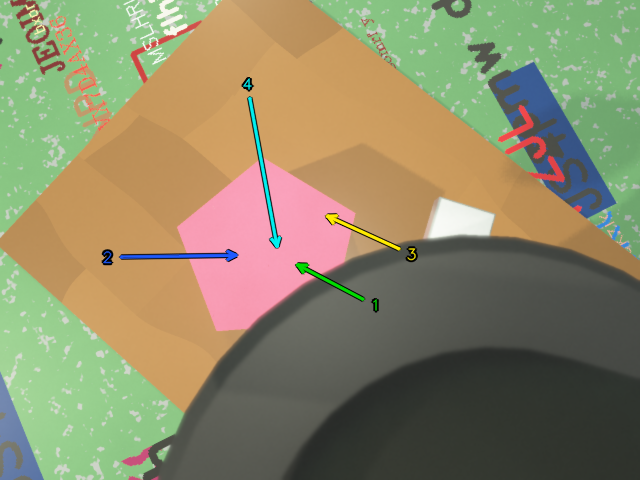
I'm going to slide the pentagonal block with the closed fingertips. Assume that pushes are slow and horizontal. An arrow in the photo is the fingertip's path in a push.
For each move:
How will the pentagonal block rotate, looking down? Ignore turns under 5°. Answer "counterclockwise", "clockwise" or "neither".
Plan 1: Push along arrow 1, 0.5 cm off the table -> neither
